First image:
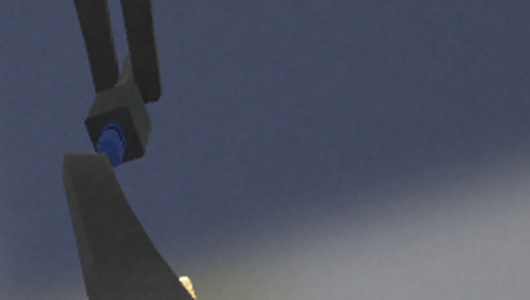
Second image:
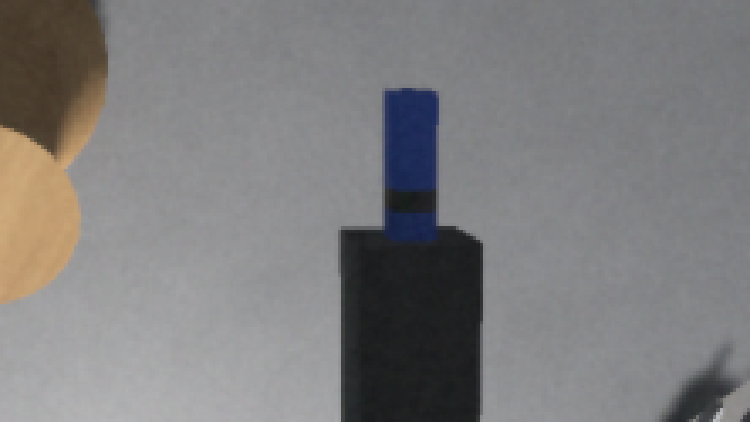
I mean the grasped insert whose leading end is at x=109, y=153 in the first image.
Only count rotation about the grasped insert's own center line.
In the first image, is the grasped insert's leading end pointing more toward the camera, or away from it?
Toward
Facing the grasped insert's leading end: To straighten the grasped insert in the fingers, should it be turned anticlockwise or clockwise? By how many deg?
Clockwise, 10°
